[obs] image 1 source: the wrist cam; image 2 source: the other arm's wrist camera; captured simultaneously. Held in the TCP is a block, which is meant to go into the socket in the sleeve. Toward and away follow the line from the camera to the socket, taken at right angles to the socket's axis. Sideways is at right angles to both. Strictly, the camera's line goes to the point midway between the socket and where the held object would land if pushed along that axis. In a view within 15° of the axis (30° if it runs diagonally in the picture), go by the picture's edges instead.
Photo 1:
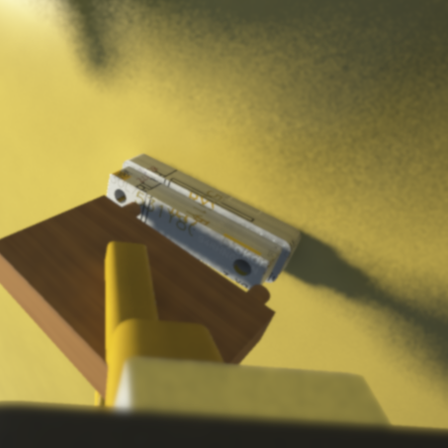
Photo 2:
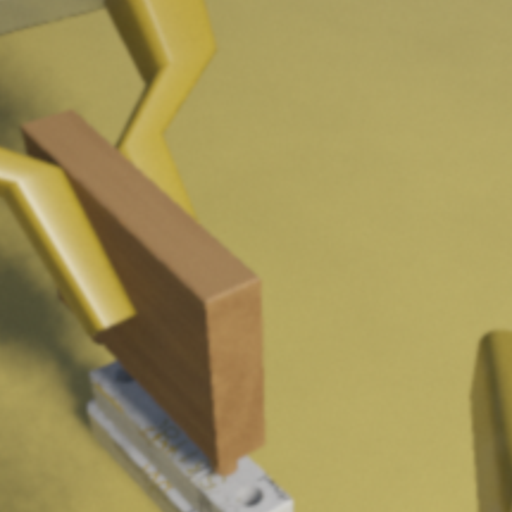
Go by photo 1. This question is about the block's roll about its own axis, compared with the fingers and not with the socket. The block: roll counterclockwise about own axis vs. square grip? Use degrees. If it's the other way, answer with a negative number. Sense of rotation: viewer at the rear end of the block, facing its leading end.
0.0
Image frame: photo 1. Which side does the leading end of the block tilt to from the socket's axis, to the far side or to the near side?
Near side
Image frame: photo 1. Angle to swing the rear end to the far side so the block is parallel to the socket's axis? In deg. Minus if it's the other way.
-2.0
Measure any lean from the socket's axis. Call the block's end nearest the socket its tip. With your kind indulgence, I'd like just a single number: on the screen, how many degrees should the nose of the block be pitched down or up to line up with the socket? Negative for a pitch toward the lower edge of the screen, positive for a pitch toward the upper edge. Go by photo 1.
+4.1°
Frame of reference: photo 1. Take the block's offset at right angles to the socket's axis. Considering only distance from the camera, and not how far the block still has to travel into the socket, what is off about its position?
It is too close to the camera
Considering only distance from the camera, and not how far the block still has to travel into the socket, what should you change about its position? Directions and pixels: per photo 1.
Move it farther from the camera
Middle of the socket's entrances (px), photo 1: [175, 228]
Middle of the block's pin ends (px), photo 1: [192, 245]
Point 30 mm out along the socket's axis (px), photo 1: [111, 275]
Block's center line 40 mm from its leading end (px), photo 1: [90, 313]
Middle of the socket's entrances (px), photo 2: [184, 432]
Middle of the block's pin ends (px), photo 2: [161, 400]
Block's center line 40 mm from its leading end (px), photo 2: [139, 240]
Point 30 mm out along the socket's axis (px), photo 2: [164, 313]
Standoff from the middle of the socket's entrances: 3.0 mm
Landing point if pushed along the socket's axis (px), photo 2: [163, 411]
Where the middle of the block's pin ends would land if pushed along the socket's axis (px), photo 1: [197, 241]
